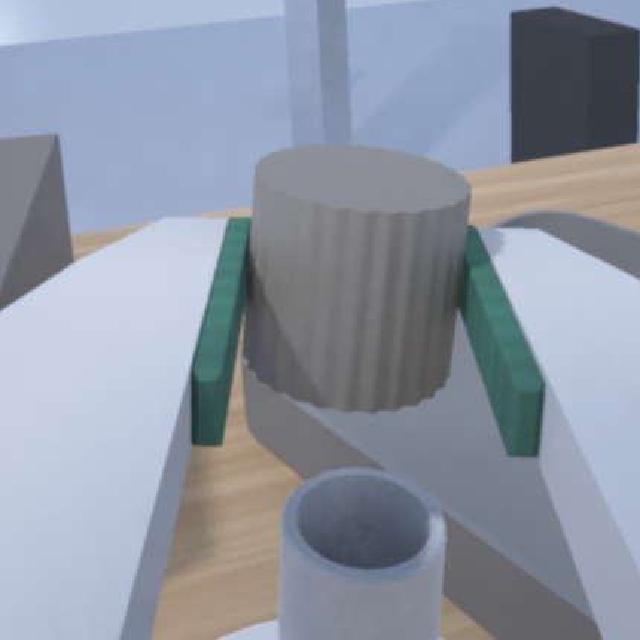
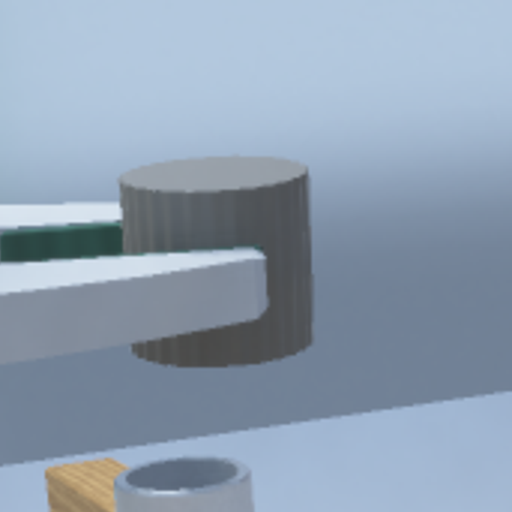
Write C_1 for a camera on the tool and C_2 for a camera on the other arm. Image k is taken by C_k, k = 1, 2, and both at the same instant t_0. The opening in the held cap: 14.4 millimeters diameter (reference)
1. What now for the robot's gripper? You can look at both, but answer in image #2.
Swing the held cap's tail end 3° away from the viewer, pivoting on its leading end. Move the held cap 4.9 mm to the left and 1.8 mm toward the viewer. Then slide it straight on.

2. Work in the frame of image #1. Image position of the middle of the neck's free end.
(363, 518)

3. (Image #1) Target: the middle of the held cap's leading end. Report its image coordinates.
(345, 354)

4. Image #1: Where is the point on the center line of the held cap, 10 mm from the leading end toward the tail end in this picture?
(355, 244)

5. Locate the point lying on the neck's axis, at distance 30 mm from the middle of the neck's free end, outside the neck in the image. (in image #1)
(380, 176)

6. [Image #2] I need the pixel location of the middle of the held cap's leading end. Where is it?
(222, 342)

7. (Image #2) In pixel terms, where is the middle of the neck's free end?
(182, 474)

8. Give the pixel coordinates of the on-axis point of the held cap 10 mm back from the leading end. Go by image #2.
(216, 239)

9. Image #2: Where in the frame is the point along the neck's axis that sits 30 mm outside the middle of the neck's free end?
(156, 160)

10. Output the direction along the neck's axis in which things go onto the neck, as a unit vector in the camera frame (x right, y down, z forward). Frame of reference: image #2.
[0.07, 0.92, 0.38]

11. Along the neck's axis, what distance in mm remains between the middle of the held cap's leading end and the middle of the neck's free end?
12.2 mm

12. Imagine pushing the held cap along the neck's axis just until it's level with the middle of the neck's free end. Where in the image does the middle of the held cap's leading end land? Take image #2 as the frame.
(230, 465)

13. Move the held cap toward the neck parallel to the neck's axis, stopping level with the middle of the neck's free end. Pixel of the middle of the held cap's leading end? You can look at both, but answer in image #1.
(340, 479)
